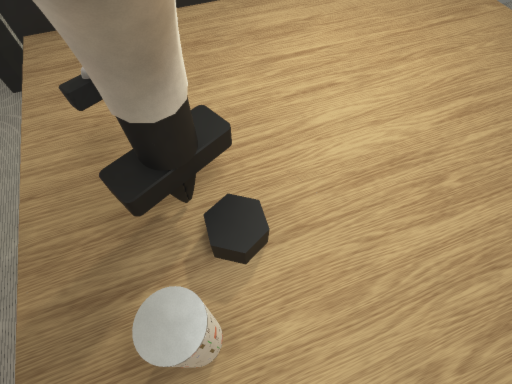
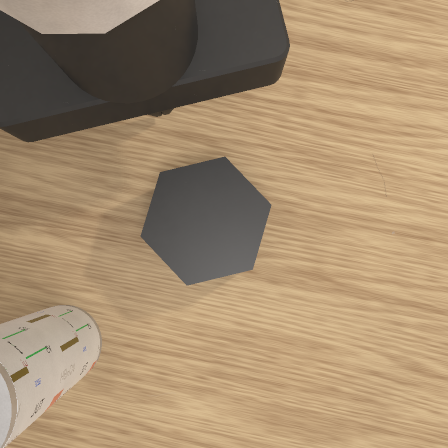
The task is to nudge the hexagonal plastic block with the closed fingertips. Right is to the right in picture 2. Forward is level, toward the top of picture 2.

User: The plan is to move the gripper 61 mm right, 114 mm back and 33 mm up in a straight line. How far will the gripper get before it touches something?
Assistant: About 46 mm
